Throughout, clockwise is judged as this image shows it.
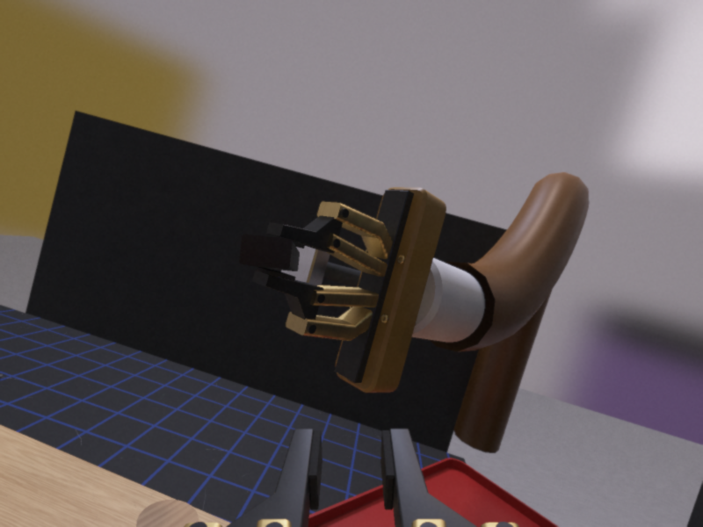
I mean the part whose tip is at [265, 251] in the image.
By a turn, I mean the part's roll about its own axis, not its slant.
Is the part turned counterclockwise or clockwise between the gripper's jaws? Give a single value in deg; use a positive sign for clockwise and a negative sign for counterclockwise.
-10
